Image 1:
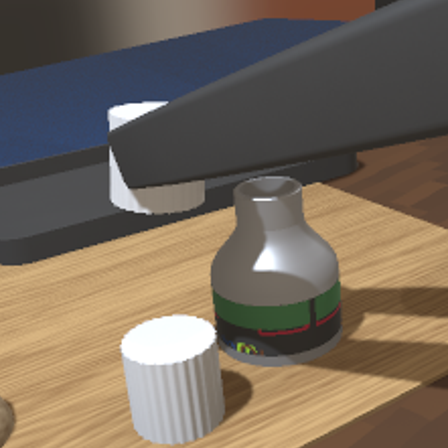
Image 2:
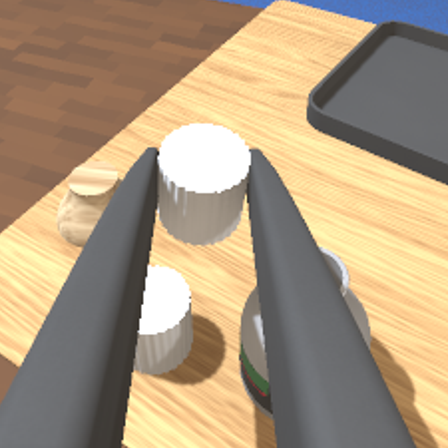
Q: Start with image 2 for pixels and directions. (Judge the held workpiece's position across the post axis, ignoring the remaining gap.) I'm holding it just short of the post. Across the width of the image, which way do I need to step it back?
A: To the right.
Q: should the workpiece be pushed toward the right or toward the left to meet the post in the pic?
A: toward the right
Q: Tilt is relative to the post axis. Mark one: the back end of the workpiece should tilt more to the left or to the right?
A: left
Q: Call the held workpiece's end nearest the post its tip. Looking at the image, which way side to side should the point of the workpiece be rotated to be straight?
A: Right
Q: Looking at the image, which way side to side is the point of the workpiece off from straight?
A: Left
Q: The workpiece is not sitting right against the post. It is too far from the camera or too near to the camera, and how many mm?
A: Too far from the camera, by 16.5 mm.
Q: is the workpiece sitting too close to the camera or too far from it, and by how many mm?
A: too far from the camera, 16.5 mm
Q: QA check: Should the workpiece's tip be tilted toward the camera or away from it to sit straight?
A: The tip should be tilted 5° toward the camera.
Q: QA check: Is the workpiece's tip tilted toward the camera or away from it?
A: The tip is tilted 5° away from the camera.
